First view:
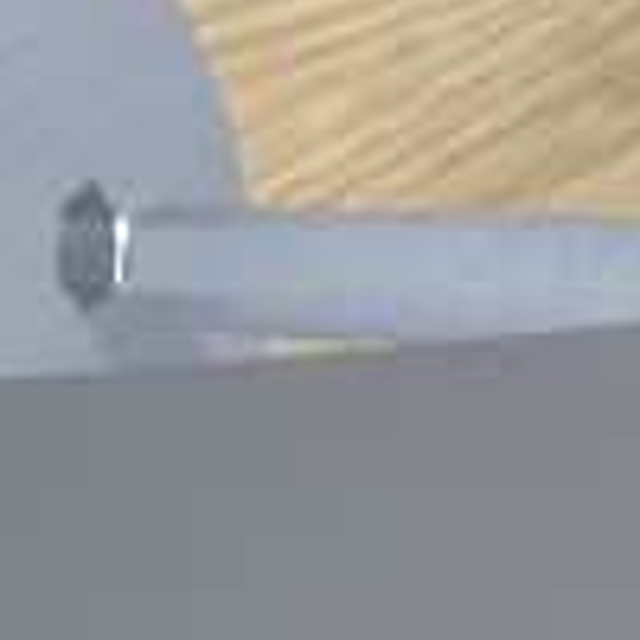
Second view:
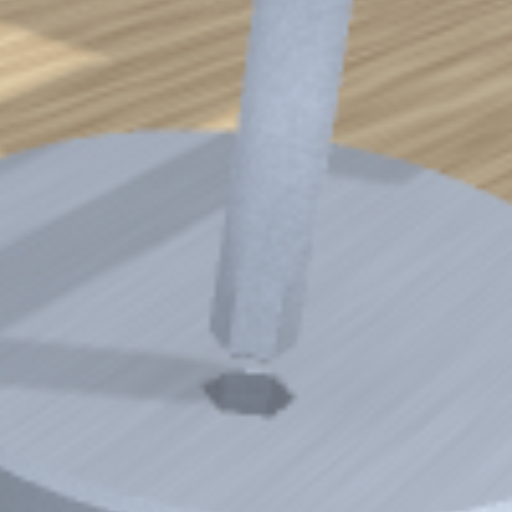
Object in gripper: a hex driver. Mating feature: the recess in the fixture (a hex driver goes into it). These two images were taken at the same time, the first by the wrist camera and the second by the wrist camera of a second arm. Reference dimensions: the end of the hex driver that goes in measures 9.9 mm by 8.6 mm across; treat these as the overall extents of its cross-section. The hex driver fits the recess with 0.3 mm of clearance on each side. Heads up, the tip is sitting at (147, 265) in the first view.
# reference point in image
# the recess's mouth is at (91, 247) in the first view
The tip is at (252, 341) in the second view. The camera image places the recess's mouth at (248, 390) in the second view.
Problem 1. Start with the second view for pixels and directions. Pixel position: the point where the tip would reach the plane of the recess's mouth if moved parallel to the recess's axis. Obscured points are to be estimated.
(246, 385)
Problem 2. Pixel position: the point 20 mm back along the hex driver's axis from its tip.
(277, 180)
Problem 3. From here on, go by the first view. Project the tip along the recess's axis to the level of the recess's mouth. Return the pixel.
(87, 260)
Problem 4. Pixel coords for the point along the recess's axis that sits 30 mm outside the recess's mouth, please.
(426, 271)
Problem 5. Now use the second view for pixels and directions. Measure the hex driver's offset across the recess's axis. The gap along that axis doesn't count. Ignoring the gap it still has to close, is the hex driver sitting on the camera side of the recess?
No
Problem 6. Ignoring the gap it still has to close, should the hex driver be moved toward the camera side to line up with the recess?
Yes
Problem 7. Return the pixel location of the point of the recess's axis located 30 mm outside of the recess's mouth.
(276, 147)
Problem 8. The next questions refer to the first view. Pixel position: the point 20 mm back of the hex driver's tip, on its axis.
(369, 276)
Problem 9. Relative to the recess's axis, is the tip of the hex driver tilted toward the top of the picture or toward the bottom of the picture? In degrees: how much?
down, 1°
